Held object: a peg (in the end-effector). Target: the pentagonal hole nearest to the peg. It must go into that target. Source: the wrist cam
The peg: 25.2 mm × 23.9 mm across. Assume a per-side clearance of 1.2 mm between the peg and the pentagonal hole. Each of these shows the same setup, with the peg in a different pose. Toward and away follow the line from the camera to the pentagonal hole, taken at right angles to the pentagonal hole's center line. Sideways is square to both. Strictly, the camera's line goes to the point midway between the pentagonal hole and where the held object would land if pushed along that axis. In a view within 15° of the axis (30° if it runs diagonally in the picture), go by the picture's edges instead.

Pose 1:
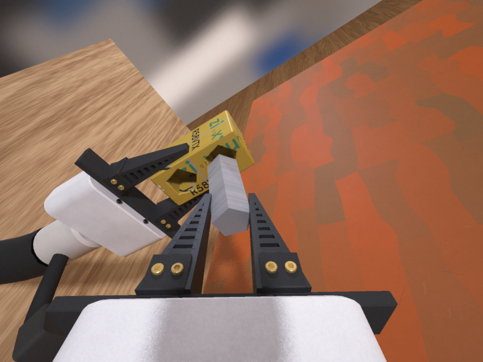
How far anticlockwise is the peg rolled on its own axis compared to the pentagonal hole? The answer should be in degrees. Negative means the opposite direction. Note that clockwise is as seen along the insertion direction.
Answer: 0
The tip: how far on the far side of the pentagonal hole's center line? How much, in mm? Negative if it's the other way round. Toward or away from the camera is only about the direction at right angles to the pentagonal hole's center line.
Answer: 0.6
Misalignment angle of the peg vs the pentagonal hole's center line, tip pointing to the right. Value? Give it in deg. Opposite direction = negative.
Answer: 0
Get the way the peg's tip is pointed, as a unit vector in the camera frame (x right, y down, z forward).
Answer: [-0.17, -0.59, 0.79]
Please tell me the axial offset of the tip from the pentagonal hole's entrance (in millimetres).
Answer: 10.4 mm

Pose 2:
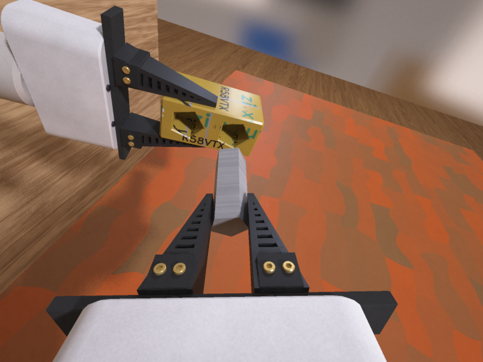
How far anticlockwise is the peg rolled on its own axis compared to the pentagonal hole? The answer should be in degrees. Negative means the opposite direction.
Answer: 4
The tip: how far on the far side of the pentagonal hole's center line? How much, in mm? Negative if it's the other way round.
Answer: -0.1
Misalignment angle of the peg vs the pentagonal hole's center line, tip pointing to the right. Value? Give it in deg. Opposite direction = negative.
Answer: 0
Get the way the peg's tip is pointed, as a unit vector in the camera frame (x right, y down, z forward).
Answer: [-0.02, -0.75, 0.66]
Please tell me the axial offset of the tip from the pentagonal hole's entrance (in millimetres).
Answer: 29.3 mm

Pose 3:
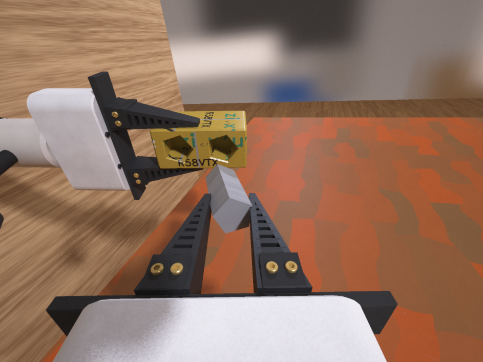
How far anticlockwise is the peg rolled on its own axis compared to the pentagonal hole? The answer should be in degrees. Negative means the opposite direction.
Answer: 27
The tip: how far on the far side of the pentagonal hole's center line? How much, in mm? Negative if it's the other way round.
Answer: 12.5
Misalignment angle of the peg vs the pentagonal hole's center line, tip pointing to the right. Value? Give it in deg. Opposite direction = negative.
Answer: -9
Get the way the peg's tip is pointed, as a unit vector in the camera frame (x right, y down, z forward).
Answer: [-0.21, -0.38, 0.90]
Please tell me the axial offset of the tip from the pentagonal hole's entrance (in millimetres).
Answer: 28.3 mm

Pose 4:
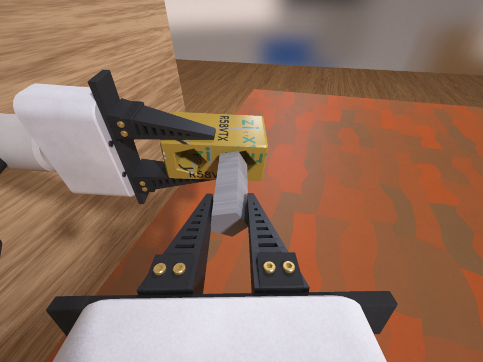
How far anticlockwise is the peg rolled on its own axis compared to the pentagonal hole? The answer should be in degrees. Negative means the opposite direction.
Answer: -4
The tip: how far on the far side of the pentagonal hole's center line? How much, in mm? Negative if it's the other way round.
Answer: -3.8
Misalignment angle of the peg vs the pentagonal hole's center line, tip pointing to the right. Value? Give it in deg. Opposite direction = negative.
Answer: 1
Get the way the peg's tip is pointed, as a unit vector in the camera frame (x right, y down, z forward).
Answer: [0.01, -0.67, 0.75]
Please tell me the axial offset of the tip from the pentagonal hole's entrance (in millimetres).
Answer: 2.9 mm

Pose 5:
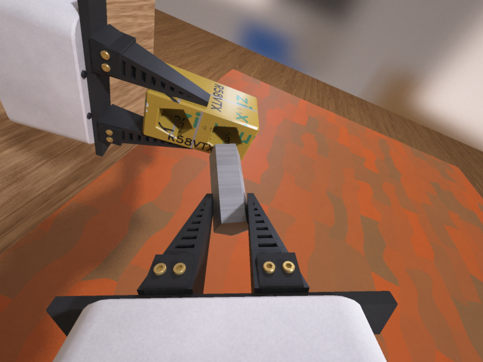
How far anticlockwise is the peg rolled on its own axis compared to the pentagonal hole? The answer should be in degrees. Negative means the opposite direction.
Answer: -1
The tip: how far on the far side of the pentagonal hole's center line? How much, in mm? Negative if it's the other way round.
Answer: 3.0
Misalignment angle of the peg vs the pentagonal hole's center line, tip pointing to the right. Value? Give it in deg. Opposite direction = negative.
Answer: -8
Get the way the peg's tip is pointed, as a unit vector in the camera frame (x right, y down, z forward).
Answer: [-0.12, -0.83, 0.54]
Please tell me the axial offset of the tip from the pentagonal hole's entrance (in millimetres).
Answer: 13.2 mm

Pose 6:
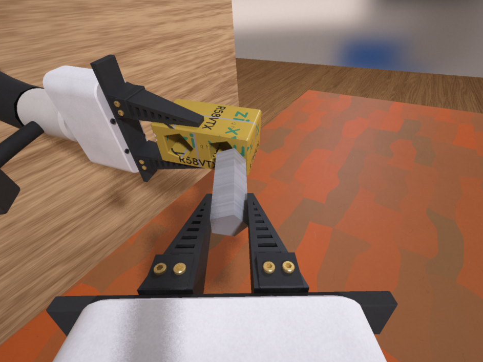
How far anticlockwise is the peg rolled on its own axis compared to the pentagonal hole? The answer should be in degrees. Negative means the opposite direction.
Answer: 0
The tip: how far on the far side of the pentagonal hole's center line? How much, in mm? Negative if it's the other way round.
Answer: -3.3
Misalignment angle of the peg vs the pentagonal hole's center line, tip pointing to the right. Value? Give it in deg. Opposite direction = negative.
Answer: -15
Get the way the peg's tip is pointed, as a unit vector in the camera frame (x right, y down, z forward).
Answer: [-0.01, -0.72, 0.70]
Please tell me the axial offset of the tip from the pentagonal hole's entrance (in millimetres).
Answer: 5.2 mm
